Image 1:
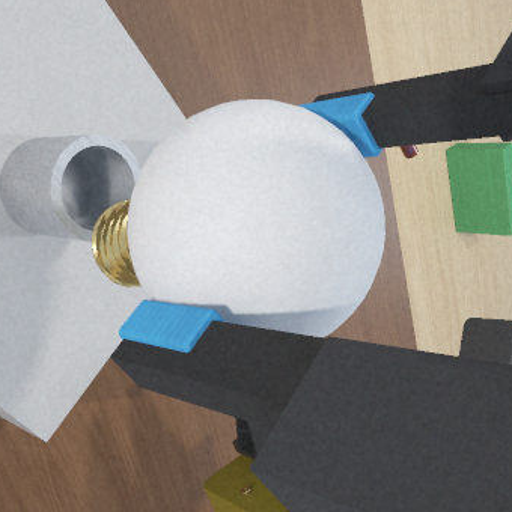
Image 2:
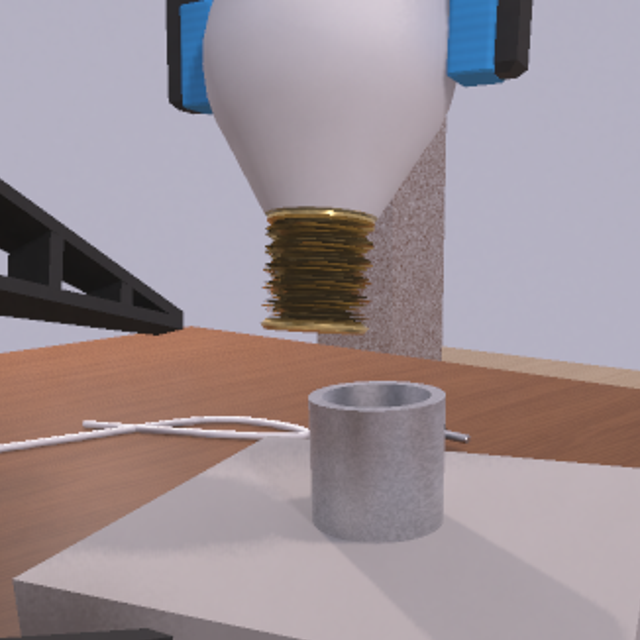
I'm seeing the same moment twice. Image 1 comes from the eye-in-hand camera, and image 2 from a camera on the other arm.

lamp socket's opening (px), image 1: (99,188)
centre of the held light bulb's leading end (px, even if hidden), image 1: (130,243)
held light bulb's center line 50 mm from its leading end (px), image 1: (231,231)
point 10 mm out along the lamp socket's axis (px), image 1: (118,189)
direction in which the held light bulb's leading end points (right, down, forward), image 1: [-0.64, 0.07, 0.77]
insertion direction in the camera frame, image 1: [-0.73, -0.07, 0.68]
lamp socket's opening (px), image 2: (376,394)
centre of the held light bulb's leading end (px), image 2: (314,331)
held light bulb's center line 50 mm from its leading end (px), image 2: (327,107)
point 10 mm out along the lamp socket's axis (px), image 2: (376,354)
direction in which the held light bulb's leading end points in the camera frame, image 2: [-0.05, 0.99, 0.14]
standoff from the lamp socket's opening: 16.8 mm
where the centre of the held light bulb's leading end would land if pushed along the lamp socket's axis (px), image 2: (316,401)
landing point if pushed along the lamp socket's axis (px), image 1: (97,239)
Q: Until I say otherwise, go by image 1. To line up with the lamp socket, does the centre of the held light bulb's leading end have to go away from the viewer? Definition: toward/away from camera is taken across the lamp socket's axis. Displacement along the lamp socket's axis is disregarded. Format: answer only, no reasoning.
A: no
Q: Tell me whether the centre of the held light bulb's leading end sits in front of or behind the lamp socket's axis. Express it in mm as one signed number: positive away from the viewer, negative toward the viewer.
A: 1.0
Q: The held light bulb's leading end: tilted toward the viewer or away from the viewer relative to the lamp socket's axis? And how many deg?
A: away, 8 degrees
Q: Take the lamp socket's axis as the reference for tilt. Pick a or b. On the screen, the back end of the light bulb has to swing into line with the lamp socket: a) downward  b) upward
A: a
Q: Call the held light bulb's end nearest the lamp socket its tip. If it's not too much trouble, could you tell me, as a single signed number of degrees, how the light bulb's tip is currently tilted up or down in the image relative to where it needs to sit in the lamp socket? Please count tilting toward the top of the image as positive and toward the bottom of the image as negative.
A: -8°
